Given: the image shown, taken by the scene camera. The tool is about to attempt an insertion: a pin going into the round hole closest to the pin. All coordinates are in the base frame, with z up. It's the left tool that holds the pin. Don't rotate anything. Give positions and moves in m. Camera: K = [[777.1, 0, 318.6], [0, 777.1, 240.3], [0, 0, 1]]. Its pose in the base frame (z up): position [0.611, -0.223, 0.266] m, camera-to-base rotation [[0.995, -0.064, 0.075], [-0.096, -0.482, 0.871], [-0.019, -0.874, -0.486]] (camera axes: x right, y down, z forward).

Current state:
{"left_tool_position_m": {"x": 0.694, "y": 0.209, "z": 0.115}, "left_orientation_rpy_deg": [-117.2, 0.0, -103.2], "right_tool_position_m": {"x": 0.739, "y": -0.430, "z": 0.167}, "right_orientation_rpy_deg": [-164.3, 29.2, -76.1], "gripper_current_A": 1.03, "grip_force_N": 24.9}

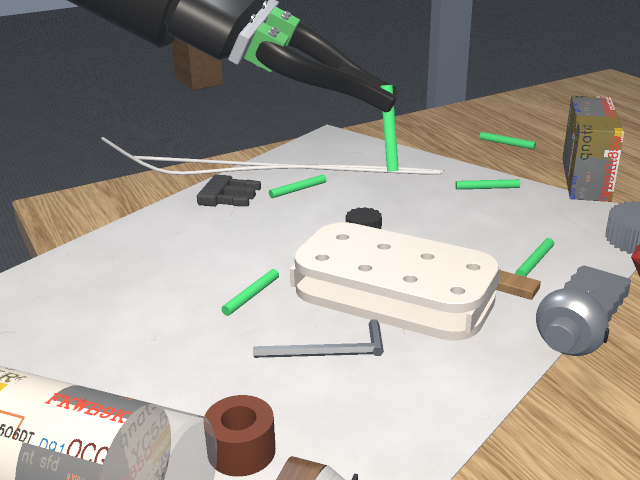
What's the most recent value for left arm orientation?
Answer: [-117.2, 0.0, -103.2]
